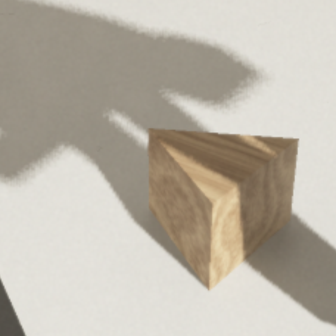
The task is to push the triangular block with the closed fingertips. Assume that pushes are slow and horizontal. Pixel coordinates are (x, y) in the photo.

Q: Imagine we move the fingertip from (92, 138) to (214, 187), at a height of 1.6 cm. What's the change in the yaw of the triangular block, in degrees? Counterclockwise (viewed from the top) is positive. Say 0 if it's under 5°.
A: 0

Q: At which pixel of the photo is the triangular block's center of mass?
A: (217, 197)

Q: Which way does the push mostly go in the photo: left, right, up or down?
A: right
